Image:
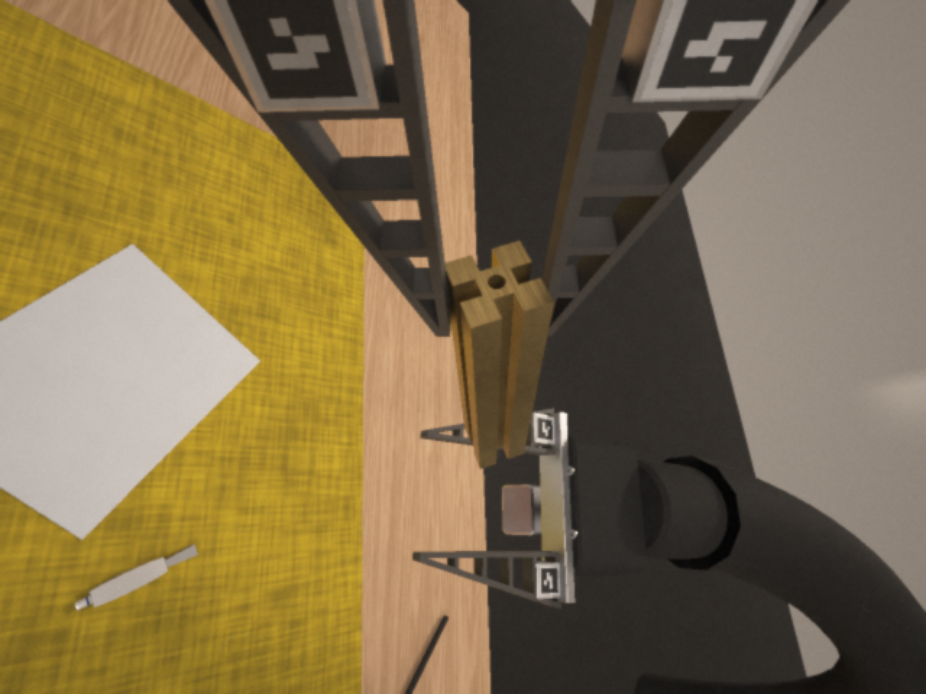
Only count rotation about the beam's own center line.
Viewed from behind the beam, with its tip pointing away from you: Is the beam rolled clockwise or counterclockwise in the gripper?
counterclockwise
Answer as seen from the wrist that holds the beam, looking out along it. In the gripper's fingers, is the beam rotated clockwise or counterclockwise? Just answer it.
counterclockwise
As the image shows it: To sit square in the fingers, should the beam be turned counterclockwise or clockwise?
clockwise
